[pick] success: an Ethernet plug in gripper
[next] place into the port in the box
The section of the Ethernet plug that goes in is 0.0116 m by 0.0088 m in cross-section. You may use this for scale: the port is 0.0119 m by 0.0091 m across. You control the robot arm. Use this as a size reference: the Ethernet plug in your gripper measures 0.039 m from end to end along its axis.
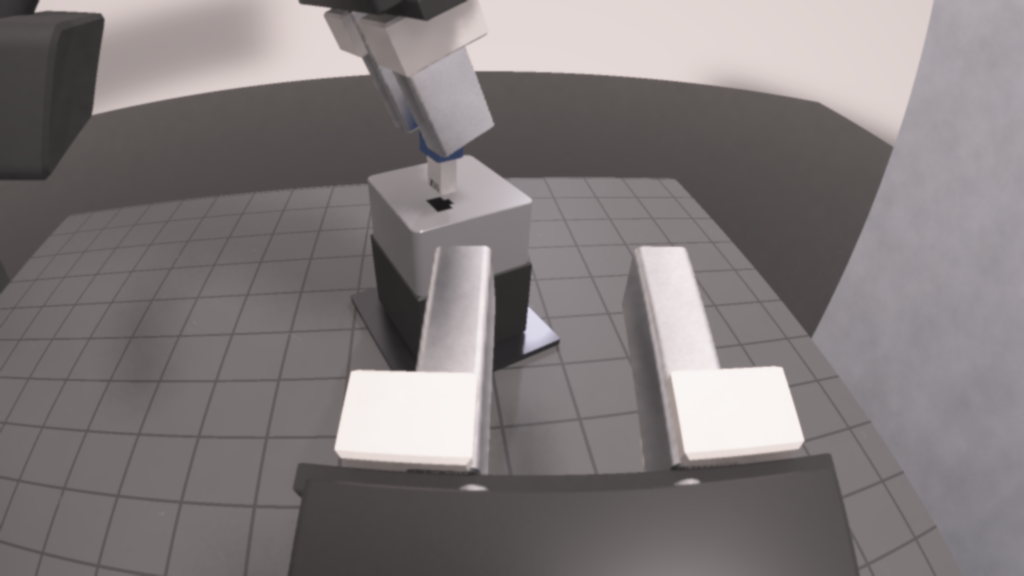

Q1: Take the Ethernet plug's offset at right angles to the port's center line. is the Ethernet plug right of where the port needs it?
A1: yes
